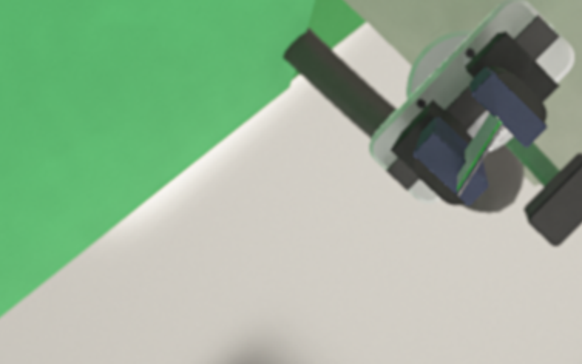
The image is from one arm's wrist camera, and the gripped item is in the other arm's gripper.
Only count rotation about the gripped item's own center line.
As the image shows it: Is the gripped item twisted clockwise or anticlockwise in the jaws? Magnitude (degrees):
12.1° anticlockwise
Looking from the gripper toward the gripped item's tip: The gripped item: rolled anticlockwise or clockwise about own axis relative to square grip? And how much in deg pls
12.1° clockwise
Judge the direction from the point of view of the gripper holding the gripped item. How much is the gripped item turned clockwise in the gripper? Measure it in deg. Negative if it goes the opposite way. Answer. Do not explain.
12.1
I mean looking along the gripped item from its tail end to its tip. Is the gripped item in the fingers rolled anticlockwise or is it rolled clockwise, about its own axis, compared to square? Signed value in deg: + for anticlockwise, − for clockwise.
-12.1
